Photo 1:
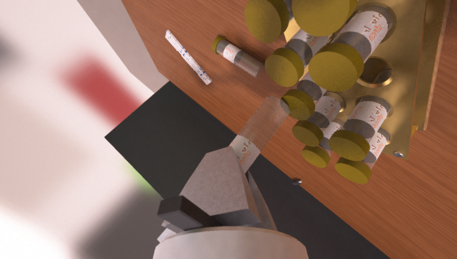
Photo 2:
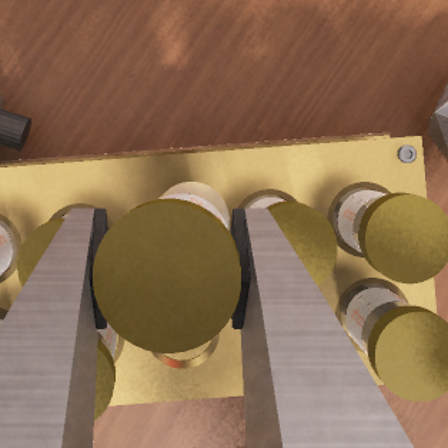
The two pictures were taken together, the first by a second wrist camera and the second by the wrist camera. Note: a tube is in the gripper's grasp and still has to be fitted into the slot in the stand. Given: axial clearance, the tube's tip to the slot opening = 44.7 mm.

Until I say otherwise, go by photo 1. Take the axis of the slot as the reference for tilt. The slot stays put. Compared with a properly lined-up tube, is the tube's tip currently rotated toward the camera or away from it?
The tip is rotated 4° toward the camera.
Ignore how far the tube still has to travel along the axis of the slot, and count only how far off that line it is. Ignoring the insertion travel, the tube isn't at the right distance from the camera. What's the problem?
It's too far from the camera.
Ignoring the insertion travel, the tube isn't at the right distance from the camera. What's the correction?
Bring it closer to the camera.
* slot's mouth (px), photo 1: [371, 72]
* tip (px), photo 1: [278, 104]
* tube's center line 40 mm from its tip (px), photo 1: [245, 147]
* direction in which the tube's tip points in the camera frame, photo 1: [0.61, -0.76, 0.22]
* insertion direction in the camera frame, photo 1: [0.65, -0.70, 0.28]
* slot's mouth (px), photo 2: [182, 330]
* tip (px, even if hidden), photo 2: [191, 219]
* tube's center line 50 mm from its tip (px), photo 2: [177, 251]
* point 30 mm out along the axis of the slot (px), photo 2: [185, 360]
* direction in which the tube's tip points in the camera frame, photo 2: [0.09, 0.03, 1.00]
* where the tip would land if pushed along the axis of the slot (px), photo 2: [186, 201]
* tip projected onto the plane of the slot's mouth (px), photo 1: [311, 66]
